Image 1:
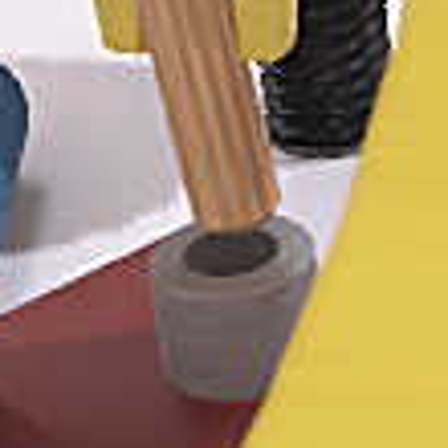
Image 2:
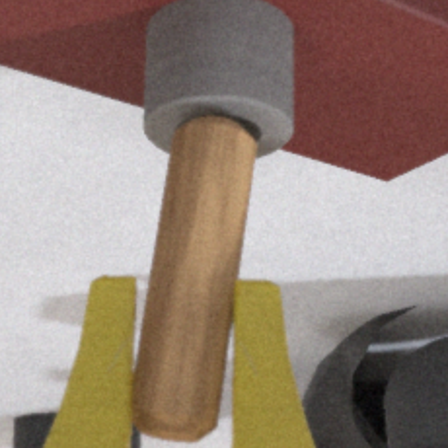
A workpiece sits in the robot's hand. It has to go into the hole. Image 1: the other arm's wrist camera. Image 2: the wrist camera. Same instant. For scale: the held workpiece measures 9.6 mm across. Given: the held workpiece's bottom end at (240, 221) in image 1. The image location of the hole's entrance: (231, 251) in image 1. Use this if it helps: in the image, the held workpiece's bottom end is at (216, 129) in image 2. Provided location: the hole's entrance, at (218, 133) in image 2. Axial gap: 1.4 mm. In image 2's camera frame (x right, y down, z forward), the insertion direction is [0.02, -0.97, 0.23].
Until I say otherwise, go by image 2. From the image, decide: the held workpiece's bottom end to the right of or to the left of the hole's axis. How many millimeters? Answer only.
Left, 0.2 mm

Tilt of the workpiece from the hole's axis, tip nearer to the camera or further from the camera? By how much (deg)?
Further, 1°

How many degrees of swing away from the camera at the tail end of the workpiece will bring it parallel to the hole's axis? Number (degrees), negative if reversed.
1

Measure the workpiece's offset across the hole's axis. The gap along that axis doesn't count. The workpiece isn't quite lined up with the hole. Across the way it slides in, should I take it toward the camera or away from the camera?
away

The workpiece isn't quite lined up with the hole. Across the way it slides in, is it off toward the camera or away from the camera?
toward

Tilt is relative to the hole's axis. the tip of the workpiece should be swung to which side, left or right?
left

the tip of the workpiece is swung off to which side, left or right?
right
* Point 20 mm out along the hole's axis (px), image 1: (208, 81)
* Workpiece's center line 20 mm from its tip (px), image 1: (197, 50)
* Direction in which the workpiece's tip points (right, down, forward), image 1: [0.17, 0.90, 0.39]
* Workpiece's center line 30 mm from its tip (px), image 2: (177, 387)
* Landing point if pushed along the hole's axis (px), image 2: (216, 118)
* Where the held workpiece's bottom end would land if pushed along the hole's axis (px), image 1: (242, 232)
